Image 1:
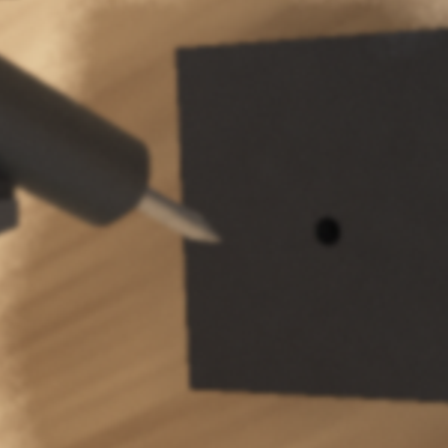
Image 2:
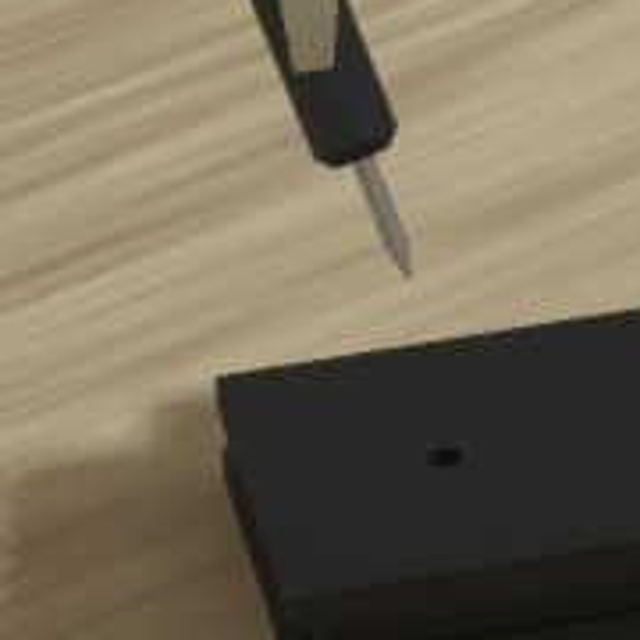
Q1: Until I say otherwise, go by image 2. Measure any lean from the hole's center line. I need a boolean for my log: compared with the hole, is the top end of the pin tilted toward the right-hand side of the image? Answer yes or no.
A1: no
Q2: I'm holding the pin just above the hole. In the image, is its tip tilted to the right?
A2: Yes
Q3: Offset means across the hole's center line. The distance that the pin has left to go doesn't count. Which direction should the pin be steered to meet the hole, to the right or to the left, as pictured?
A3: It should be steered to the right.
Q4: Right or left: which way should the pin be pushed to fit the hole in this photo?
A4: It should be pushed to the right.
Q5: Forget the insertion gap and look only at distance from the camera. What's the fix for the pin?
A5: Move it toward the camera.
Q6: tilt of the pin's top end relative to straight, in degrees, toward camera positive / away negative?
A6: -25.8°
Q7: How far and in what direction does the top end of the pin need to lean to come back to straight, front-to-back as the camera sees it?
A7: 25.8° toward the camera
